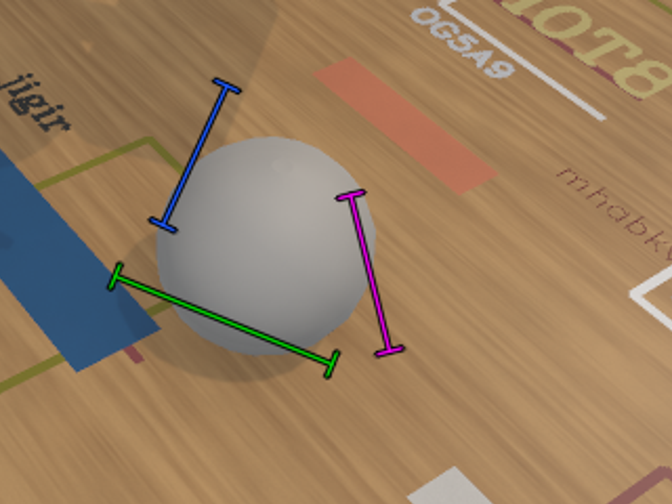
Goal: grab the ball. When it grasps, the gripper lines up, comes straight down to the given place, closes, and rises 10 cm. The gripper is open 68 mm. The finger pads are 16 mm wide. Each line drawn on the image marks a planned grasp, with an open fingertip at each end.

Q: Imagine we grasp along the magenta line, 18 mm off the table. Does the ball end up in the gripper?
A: No
